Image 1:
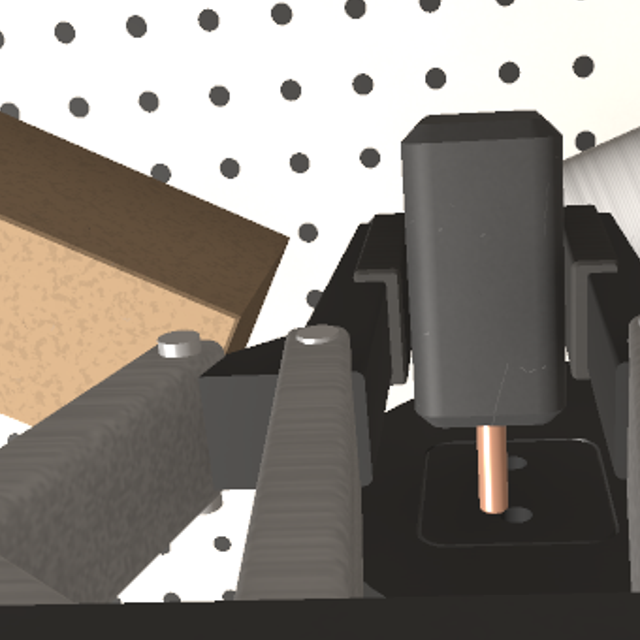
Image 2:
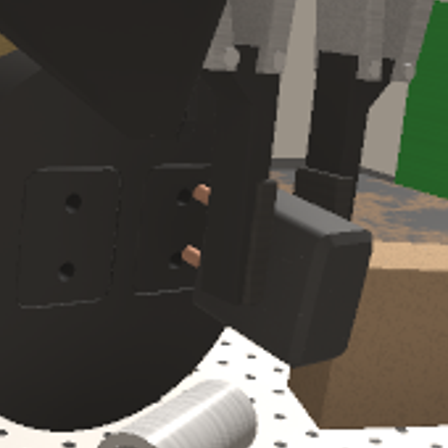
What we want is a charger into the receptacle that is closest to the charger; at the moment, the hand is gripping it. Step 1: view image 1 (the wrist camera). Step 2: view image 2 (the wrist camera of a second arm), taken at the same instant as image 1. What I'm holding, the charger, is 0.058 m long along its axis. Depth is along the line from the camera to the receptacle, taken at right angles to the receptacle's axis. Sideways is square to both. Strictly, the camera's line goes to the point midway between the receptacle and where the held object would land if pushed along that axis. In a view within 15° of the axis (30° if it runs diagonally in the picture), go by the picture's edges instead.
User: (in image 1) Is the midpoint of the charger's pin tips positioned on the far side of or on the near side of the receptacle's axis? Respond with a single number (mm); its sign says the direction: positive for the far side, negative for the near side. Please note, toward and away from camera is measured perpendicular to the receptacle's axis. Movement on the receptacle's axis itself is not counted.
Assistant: -2.2

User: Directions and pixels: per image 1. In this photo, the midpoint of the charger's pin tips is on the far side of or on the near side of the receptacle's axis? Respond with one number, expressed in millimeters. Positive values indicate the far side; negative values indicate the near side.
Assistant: -2.2

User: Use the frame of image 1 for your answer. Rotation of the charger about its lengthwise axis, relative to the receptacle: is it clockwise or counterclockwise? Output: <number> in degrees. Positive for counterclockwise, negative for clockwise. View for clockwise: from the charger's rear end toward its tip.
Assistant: 0

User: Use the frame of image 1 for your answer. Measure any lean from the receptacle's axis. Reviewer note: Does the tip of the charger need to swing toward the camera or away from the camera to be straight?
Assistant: The tip needs to swing 5° away from the camera.

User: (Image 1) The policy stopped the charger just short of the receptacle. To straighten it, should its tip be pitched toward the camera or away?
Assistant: Its tip should be pitched away from the camera.
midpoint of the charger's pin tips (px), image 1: [493, 487]
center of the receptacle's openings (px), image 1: [514, 487]
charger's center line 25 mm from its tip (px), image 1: [488, 337]
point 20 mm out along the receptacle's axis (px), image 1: [511, 373]
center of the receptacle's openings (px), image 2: [180, 229]
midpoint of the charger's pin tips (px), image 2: [192, 222]
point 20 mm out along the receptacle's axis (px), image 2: [225, 248]
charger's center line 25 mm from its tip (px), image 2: [249, 254]
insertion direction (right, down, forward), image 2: [-0.57, -0.18, 0.80]
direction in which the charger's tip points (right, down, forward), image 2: [-0.56, -0.27, 0.78]
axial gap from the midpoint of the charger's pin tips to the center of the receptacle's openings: 1.2 mm
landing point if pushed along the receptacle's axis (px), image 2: [189, 221]
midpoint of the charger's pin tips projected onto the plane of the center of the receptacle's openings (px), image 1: [493, 494]

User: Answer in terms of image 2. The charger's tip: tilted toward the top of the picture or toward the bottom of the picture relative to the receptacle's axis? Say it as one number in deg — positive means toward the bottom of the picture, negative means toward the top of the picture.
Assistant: -5

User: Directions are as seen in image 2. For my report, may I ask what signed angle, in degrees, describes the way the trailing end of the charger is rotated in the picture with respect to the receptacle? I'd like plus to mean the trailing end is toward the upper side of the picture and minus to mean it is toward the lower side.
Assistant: -5°
